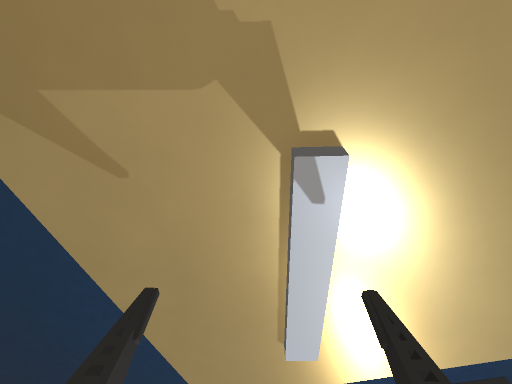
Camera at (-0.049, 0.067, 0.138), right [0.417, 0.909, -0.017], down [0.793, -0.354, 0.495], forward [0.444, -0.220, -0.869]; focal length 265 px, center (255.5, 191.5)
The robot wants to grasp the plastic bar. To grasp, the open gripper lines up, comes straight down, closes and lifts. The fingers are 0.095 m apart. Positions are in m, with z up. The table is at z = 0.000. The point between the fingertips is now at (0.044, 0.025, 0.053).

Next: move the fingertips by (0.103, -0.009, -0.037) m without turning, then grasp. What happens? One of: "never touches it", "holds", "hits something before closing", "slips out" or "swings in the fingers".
never touches it

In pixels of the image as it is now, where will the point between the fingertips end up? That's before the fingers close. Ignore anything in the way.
(303, 338)

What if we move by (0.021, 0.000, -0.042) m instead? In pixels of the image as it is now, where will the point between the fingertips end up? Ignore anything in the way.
(273, 258)

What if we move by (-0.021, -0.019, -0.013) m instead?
(206, 253)
